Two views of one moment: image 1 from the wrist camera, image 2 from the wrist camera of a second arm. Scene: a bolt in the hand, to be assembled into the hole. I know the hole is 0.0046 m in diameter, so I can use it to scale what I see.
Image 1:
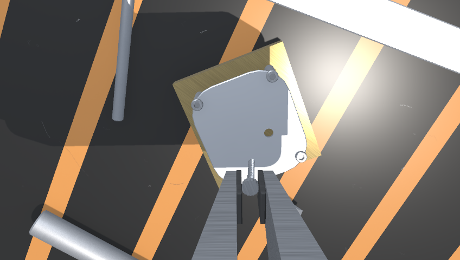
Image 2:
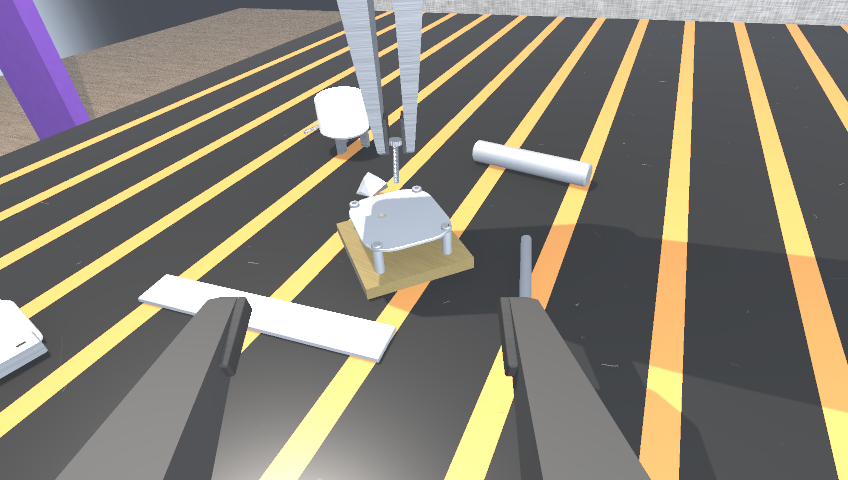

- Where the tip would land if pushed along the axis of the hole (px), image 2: (398, 207)
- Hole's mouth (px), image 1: (268, 133)
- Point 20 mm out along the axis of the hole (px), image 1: (272, 148)
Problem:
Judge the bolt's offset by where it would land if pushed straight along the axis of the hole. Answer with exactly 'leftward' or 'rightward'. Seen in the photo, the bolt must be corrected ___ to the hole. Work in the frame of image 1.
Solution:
rightward
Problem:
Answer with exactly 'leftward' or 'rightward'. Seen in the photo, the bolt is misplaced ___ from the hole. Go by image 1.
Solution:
leftward
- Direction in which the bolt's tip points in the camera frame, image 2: [-0.01, 0.83, 0.56]
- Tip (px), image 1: (251, 161)
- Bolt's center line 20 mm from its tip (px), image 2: (395, 148)
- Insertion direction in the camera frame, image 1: [0.01, -0.33, 0.94]
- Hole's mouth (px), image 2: (382, 215)
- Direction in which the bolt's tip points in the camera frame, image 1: [0.08, -0.36, 0.93]
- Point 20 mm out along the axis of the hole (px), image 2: (378, 183)
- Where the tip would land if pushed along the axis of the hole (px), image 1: (250, 148)
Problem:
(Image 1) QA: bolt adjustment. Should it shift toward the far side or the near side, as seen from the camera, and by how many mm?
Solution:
Near side, 6.5 mm
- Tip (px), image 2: (396, 182)
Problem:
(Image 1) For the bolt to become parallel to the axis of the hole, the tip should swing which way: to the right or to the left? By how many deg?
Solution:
Left, 4°
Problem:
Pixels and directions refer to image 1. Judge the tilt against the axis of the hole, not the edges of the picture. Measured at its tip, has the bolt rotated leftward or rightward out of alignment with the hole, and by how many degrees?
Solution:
Rightward, 4°
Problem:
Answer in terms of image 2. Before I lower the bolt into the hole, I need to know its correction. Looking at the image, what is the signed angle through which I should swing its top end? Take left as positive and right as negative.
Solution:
4°
